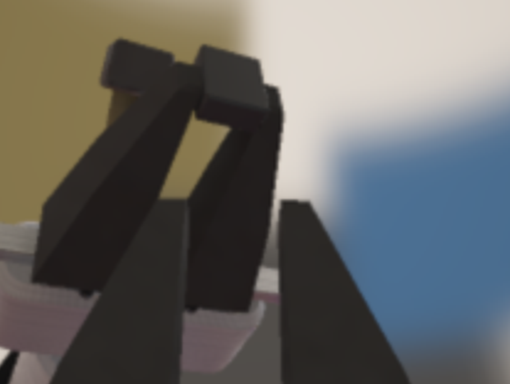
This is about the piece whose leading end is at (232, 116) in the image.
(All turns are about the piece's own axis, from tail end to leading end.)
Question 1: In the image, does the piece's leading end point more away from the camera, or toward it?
toward
